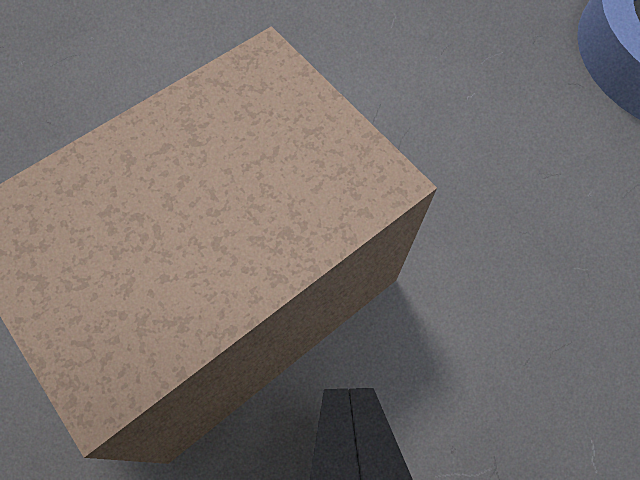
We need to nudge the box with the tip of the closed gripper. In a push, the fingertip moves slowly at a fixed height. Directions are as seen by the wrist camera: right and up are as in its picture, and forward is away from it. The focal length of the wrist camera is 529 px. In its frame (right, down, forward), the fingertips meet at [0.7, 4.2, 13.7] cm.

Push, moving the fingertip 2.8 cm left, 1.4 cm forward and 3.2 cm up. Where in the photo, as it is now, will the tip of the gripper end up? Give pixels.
[246, 275]

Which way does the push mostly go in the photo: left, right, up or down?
up

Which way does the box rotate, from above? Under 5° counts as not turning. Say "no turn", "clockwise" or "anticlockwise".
no turn

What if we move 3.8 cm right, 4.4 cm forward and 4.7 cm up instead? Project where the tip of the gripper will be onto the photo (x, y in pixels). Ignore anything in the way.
[451, 225]

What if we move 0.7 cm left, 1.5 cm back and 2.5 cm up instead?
[320, 314]

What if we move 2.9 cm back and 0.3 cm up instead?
[355, 433]

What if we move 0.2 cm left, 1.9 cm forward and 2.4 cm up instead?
[339, 302]
